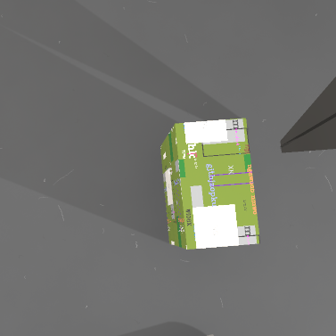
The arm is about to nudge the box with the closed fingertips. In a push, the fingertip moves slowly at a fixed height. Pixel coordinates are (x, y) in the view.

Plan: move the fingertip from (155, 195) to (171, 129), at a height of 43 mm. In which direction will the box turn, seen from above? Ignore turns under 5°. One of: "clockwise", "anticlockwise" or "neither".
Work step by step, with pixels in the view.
In the view, it goes mostly up.
The center of mass is at (203, 188).
The push's line passes left of the center of mass.
Pushing up, left of the center of mass, turns it clockwise.
Answer: clockwise
